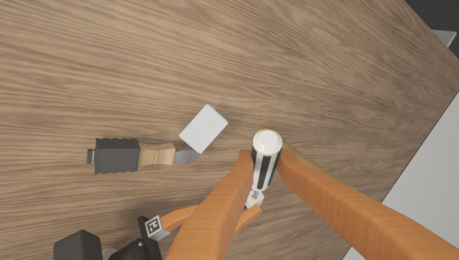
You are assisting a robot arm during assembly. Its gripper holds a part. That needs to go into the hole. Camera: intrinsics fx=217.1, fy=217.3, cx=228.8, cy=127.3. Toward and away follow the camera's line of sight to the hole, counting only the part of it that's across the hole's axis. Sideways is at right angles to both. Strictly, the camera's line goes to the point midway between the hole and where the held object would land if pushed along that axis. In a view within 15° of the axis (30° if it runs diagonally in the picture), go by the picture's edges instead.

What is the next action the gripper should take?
Swing the part's tail end 2.2° right and 11.6° away from the camera, pivoting on its tip. Turn it 9.3° counterclockwise, as seen from its tail end. Move the part 2 mm left and 6 mm away from the camera. Then slide it straight in.

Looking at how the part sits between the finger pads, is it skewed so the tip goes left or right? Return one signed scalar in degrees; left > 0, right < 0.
0.0
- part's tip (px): [255, 197]
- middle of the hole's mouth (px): [253, 196]
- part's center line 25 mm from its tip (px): [257, 189]
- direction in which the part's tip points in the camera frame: [0.03, 0.56, 0.83]
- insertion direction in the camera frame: [-0.08, 0.69, 0.72]
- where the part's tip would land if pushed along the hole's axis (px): [253, 202]
